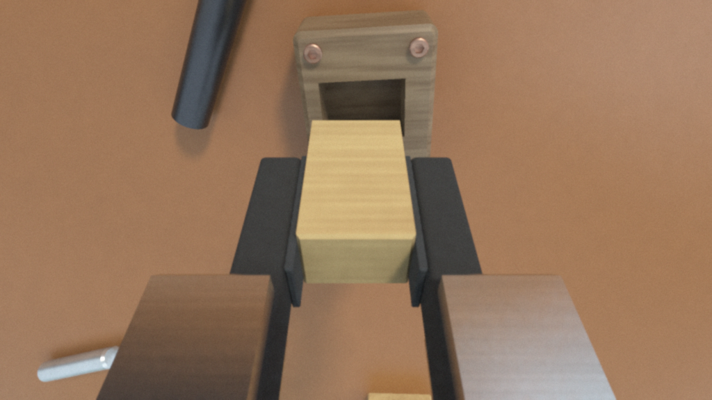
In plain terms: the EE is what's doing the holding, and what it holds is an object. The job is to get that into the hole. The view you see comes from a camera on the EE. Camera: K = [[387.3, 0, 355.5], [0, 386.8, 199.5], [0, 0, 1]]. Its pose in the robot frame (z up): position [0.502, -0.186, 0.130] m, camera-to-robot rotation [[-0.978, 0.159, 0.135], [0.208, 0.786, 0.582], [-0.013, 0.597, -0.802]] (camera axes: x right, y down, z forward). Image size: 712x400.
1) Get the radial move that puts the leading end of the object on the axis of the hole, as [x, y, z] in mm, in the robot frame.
[-3.2, -5.3, 0.0]
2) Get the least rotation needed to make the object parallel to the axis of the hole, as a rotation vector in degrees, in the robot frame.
[8, -1, 0]
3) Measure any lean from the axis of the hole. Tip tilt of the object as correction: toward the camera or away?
As correction, the tip should be tilted 8° away from the camera.
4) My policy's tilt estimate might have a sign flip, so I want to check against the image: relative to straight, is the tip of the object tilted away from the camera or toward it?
The tip is tilted toward the camera.
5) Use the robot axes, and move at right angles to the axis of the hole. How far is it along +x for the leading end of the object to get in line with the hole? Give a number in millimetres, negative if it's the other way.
-3.2
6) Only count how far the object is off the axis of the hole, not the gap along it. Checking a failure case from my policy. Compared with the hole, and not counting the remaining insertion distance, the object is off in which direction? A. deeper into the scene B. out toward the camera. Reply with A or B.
A
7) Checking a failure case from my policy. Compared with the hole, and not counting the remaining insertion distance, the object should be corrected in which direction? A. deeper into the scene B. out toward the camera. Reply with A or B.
B
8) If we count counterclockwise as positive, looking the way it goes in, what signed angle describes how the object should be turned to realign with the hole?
3°
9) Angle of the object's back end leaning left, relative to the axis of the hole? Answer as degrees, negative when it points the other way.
-1
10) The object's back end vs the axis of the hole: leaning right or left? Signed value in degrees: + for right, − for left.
+1
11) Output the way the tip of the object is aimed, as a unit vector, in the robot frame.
[-0.02, -0.14, -0.99]
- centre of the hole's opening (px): (363, 111)
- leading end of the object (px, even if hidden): (355, 144)
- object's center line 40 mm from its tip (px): (355, 253)
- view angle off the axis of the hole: 24 degrees
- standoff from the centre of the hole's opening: 10.7 mm
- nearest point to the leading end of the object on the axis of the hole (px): (363, 126)
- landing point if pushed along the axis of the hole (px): (356, 128)
